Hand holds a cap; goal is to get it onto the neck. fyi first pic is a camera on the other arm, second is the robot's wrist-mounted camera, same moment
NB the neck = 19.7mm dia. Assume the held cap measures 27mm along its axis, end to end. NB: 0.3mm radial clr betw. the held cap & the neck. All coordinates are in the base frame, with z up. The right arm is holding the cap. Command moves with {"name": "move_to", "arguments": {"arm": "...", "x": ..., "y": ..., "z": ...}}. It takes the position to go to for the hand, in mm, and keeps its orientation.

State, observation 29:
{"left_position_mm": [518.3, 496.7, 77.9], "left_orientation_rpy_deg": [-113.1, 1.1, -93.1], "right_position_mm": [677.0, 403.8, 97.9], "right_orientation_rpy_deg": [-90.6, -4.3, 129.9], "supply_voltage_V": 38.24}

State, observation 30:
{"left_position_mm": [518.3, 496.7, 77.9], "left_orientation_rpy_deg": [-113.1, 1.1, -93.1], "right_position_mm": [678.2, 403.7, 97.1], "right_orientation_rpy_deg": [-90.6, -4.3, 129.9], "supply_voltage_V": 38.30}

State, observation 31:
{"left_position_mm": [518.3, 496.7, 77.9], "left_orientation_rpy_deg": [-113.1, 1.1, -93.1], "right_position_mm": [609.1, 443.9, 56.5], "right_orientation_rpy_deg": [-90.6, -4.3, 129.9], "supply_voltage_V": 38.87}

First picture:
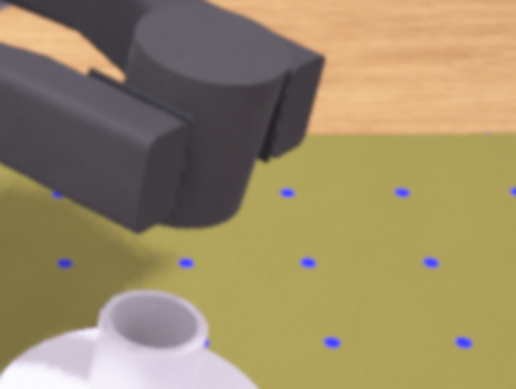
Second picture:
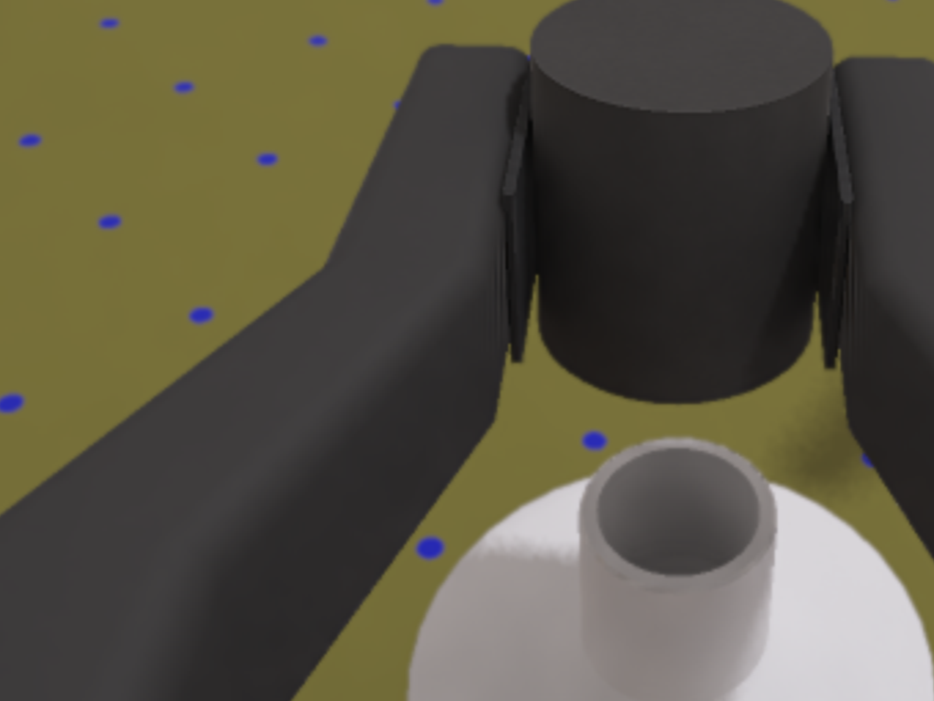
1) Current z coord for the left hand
77.9
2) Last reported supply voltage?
38.87 V
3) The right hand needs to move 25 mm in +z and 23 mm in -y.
{"name": "move_to", "arguments": {"arm": "right", "x": 609.1, "y": 420.9, "z": 81.5}}
